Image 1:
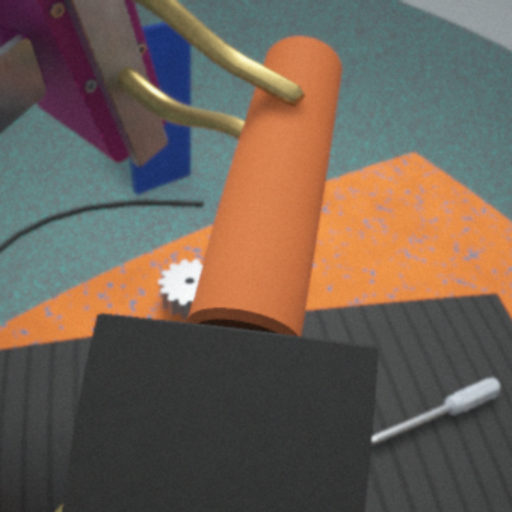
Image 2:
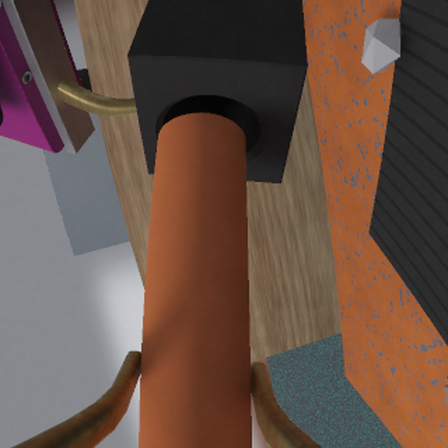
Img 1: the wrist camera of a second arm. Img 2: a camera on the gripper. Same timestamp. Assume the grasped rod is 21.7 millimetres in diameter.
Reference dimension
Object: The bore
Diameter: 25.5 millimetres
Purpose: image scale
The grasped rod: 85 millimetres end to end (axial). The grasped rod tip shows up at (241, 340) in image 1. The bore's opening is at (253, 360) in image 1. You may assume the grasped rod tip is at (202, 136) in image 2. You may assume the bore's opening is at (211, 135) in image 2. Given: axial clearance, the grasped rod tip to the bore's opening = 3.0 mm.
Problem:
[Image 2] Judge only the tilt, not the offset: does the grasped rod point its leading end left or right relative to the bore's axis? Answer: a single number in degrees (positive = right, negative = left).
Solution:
-4
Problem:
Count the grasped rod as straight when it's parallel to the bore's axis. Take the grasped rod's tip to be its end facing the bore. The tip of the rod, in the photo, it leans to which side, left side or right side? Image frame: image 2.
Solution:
left
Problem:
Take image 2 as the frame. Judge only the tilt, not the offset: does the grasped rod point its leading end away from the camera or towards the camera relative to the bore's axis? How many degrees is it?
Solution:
3° towards
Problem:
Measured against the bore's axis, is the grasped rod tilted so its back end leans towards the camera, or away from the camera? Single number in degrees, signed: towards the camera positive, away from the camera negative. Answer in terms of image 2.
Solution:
-3
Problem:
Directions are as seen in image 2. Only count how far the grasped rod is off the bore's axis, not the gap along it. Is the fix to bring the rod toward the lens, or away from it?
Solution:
Away from the lens, 2 mm.
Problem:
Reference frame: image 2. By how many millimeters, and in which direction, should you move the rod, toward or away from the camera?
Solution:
2 mm away from the camera
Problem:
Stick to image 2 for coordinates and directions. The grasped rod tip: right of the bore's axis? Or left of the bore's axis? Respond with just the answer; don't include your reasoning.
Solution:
Left
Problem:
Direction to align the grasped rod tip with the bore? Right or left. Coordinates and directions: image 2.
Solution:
Right
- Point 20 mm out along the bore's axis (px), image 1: (266, 265)
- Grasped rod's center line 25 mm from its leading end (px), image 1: (265, 230)
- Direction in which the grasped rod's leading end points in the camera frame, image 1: [-0.18, 0.93, -0.31]
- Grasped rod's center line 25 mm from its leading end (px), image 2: (198, 227)
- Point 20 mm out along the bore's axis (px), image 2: (203, 200)
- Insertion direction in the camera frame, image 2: [0.05, -0.88, 0.47]
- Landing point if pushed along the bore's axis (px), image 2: (203, 128)
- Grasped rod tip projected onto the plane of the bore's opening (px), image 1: (239, 355)
